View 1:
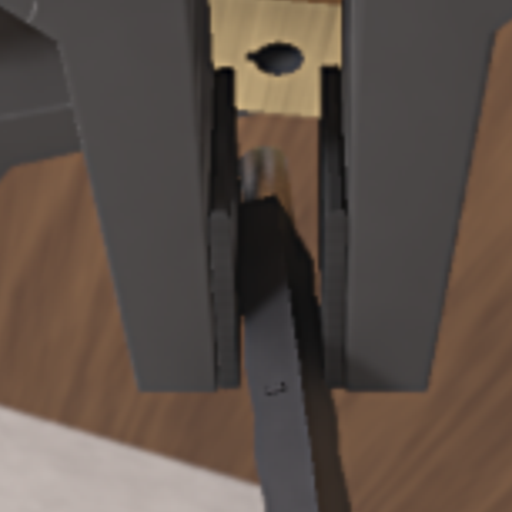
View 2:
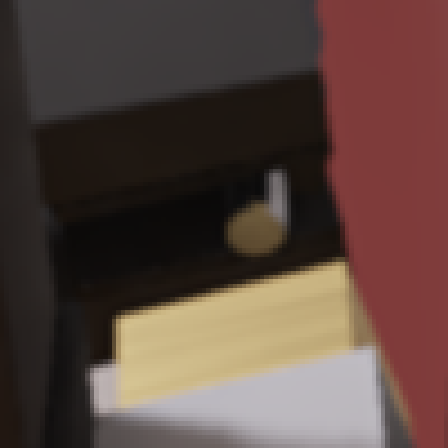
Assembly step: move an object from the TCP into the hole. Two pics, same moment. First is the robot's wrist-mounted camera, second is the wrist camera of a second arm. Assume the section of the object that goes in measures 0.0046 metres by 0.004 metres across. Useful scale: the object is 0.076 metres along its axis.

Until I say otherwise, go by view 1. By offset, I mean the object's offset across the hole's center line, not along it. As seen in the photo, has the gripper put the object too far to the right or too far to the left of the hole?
It has put it too far to the left.
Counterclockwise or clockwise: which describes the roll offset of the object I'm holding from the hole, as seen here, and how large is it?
Counterclockwise, 26.8°.
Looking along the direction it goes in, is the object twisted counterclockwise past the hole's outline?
Yes.
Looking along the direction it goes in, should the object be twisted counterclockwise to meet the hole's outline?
No.
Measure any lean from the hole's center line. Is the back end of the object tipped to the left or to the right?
right
